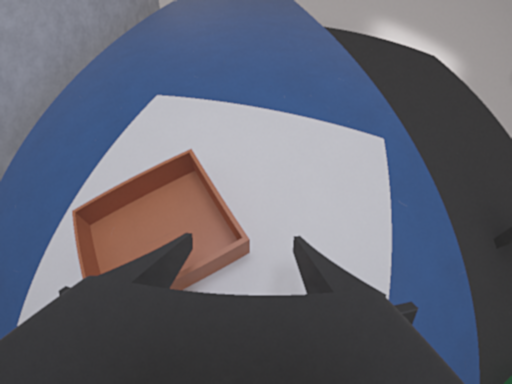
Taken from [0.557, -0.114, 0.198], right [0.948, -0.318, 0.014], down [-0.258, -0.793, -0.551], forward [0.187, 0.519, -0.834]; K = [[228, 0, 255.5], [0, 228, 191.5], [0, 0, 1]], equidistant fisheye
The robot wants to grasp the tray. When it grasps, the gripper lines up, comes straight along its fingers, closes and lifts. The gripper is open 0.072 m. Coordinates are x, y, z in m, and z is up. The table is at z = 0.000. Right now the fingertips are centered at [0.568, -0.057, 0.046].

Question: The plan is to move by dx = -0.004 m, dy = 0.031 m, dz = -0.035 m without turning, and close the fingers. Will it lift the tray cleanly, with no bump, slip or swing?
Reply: No.

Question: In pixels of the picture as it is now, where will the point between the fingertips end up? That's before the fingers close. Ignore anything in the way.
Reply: [229, 227]

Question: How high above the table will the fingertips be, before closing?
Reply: 0.011 m
